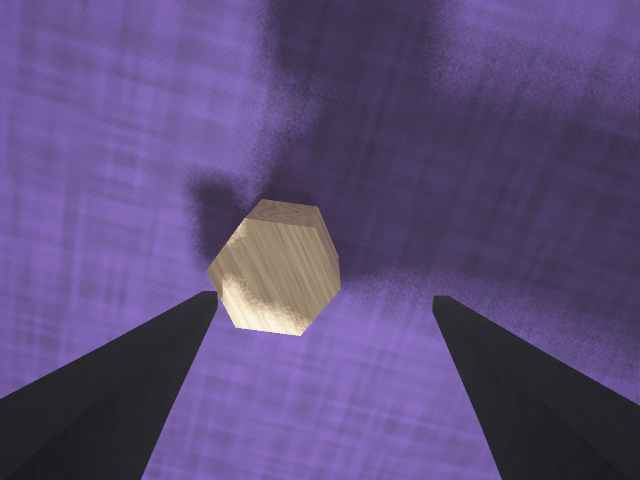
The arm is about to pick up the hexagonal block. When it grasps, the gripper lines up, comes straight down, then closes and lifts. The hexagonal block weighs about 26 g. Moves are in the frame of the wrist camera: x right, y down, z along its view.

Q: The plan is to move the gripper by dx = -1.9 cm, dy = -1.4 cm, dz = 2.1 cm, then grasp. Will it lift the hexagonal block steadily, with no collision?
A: Yes.

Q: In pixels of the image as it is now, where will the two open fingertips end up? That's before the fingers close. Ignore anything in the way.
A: (183, 251) and (365, 254)

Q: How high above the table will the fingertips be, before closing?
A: 1.6 cm

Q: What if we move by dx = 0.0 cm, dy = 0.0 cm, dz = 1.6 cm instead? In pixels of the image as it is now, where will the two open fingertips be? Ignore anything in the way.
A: (229, 291) and (419, 295)

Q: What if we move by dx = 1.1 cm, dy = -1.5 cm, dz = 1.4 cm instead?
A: (258, 251) and (451, 254)

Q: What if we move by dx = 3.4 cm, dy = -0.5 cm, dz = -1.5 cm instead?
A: (324, 289) and (571, 293)
